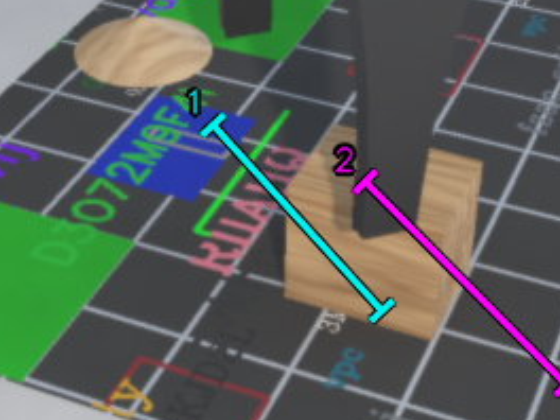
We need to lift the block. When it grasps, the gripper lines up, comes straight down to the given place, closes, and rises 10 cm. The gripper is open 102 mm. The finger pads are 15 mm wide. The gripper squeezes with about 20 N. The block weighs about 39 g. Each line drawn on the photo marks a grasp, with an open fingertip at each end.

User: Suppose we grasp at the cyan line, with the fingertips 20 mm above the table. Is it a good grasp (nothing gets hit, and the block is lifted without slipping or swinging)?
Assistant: No.
